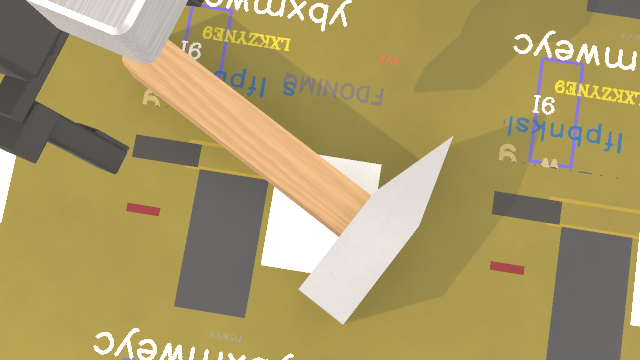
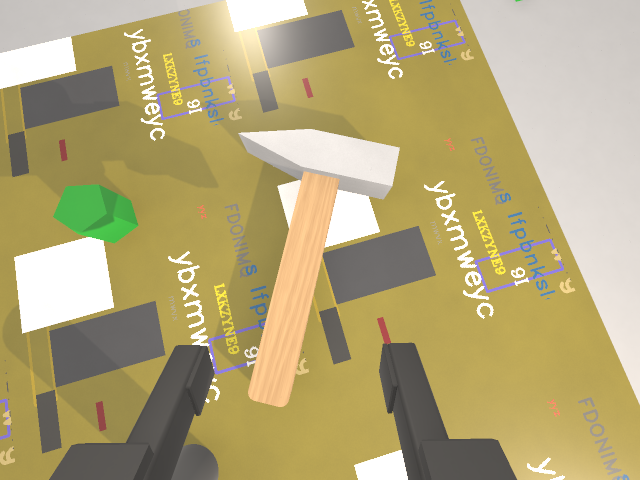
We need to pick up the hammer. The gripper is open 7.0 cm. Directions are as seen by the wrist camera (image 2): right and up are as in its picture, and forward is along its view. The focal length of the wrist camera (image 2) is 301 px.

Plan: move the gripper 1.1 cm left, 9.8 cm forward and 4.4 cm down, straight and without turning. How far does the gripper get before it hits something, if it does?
About 8.3 cm

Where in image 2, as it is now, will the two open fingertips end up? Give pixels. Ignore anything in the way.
(244, 366) and (339, 365)
